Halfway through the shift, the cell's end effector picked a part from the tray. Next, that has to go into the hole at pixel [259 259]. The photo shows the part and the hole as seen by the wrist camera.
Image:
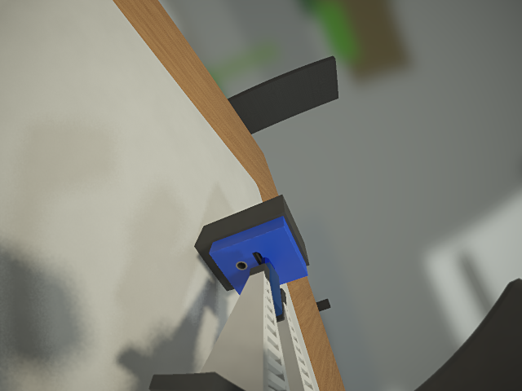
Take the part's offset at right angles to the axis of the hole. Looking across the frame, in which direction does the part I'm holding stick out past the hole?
To the right.
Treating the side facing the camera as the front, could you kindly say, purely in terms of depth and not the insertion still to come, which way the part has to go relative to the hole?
Toward the front
